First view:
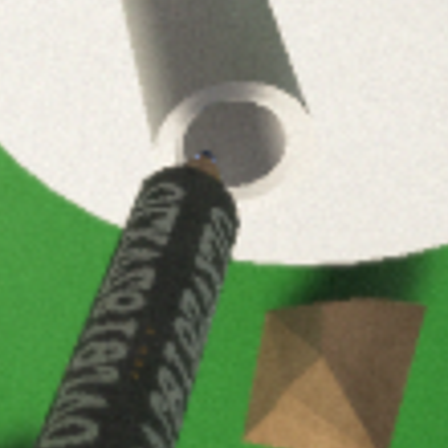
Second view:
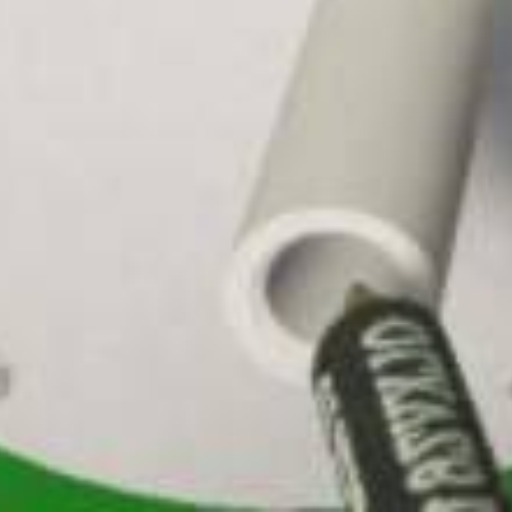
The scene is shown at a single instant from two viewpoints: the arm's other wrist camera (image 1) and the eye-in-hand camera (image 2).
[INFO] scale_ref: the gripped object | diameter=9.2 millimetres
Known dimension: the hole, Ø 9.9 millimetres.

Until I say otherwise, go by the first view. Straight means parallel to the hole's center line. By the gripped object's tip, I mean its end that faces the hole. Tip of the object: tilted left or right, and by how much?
Right by 16°
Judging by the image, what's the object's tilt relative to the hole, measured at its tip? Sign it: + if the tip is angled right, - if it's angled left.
16°
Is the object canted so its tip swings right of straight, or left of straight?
Right
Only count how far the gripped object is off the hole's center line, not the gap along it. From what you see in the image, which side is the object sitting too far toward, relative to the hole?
The left
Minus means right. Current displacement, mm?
2.7 mm
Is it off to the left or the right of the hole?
left
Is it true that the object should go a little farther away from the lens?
Yes
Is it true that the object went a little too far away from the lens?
No
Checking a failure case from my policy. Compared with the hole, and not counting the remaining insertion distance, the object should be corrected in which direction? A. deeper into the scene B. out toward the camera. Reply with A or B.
A
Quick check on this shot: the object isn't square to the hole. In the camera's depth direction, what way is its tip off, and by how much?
Away from the camera, 15°
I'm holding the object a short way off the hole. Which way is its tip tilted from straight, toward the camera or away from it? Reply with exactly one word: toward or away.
away
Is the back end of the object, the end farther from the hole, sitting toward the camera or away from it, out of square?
Toward the camera
